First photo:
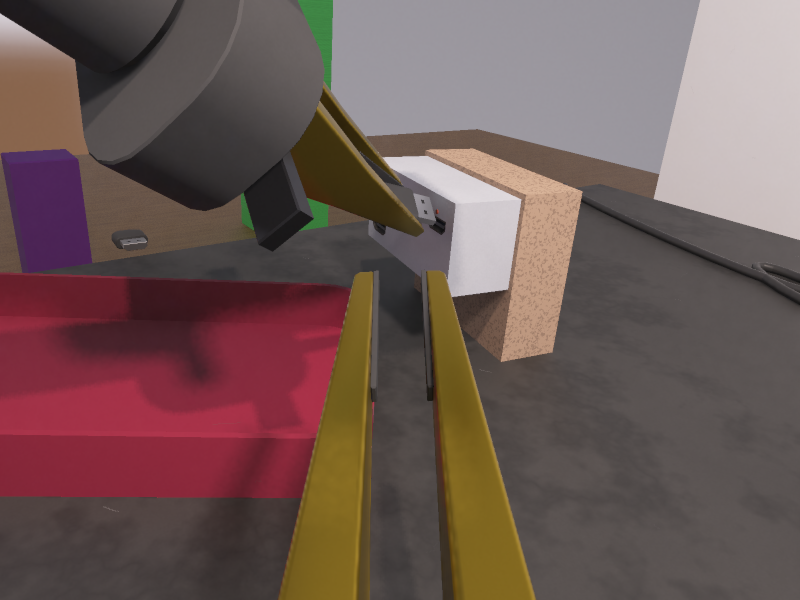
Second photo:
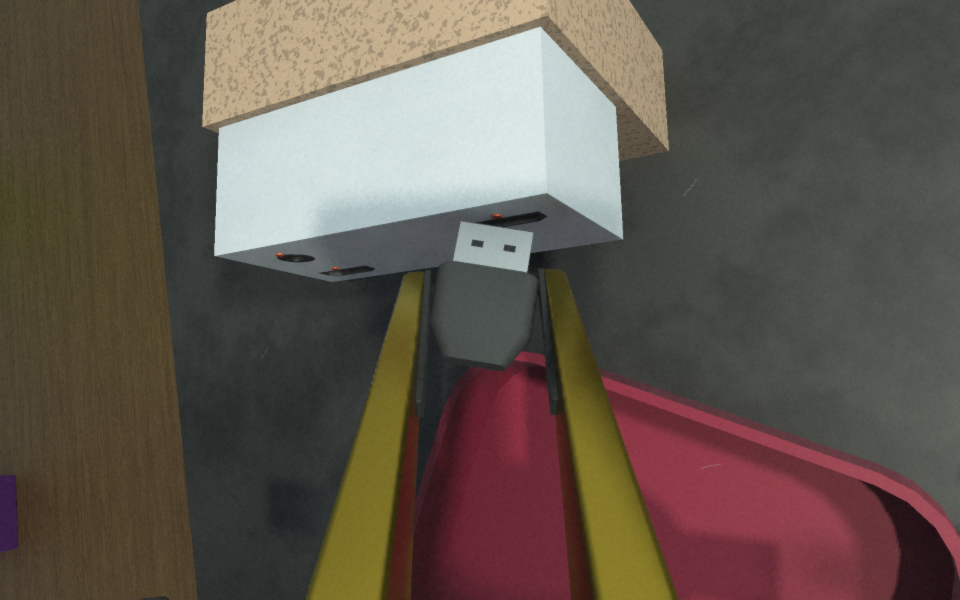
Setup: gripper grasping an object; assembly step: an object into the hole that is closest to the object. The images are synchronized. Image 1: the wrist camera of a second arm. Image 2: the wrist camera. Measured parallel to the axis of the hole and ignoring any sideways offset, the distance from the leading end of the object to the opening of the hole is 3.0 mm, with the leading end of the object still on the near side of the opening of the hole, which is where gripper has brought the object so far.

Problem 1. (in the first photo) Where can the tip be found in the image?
[430, 212]
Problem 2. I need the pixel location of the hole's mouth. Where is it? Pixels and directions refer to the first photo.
[436, 223]
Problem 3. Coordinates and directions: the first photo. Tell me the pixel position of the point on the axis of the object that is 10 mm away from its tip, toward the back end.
[409, 207]
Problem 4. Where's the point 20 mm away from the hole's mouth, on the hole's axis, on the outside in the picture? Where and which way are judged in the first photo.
[393, 227]
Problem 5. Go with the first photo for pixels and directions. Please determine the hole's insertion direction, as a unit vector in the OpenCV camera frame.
[0.91, -0.12, 0.41]
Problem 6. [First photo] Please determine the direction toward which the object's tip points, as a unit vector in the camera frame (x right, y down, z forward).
[0.89, 0.15, 0.44]
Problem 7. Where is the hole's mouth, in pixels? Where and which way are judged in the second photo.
[509, 221]
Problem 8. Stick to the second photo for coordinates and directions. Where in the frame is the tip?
[496, 230]
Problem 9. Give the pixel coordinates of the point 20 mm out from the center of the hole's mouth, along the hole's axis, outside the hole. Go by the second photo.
[512, 320]
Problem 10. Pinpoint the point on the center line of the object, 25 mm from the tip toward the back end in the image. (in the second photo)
[475, 353]
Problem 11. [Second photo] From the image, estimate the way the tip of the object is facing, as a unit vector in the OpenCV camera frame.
[0.17, -0.93, 0.34]
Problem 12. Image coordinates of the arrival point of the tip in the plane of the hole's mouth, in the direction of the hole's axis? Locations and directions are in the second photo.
[496, 215]
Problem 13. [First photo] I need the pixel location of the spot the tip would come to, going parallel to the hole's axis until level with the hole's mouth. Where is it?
[436, 212]
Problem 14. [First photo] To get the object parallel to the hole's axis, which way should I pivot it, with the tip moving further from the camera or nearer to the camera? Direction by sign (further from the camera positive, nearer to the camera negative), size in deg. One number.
-0.9
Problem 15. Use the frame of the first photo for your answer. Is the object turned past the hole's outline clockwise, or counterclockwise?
clockwise
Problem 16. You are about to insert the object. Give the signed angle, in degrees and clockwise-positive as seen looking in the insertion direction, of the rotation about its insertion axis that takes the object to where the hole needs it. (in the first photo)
-29.4°
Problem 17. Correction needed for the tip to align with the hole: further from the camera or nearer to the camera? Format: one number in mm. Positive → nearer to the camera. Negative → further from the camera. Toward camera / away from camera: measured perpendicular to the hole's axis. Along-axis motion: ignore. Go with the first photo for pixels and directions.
-1
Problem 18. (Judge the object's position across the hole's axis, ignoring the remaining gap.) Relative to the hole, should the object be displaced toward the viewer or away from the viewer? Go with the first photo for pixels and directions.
Away from the viewer
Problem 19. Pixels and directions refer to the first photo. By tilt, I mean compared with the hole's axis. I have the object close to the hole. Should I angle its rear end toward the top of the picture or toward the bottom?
Bottom
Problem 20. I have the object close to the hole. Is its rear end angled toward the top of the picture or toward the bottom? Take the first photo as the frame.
Top
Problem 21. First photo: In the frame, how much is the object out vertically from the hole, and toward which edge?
5 mm, toward the top edge
